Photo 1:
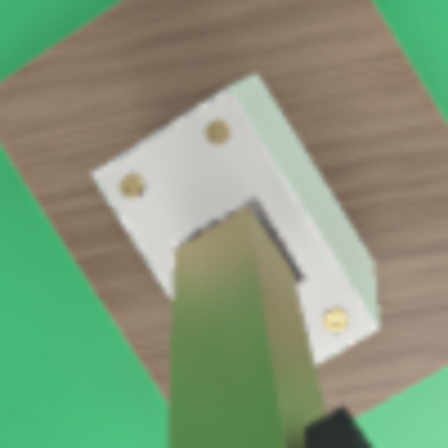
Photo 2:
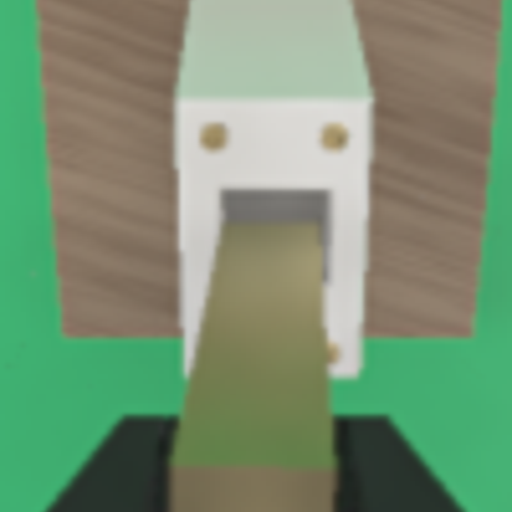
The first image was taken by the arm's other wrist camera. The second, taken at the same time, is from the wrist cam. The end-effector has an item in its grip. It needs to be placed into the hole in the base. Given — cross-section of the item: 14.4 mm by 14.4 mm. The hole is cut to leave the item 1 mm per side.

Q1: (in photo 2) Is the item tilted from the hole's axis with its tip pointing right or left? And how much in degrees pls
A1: Right, 1°
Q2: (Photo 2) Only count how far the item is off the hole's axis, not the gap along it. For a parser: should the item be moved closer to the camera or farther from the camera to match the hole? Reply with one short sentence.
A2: It should be moved closer to the camera.
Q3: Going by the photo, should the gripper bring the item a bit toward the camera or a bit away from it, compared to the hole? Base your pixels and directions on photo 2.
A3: A bit toward the camera, 1.4 mm.
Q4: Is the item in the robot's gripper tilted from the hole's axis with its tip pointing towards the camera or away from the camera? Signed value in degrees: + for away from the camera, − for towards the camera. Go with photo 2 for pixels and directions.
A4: 13
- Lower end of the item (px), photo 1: [234, 262]
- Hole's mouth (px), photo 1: [238, 263]
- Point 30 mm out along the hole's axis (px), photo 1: [217, 306]
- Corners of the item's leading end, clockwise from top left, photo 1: [174, 250], [248, 205], [294, 273], [221, 316]
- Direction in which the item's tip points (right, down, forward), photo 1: [-0.07, -0.34, 0.94]
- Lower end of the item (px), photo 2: [270, 269]
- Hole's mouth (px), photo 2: [275, 238]
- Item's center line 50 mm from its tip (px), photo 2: [260, 410]
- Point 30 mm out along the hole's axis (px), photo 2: [278, 350]
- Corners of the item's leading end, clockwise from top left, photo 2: [221, 221], [319, 223], [318, 315], [221, 314]
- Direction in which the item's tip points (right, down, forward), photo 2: [0.03, -0.22, 0.97]
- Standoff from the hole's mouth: 6.8 mm
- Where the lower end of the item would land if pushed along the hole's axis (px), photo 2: [269, 246]
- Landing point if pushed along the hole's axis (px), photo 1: [238, 253]
